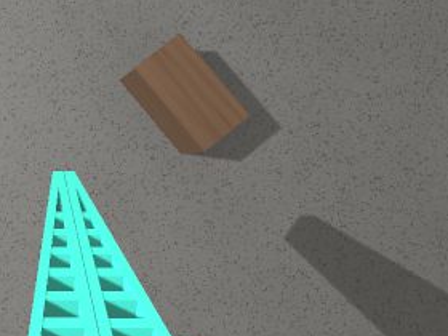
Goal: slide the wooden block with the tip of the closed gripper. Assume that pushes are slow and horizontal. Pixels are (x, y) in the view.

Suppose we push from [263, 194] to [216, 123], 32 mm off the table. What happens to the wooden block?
It slides along with almost no turn.
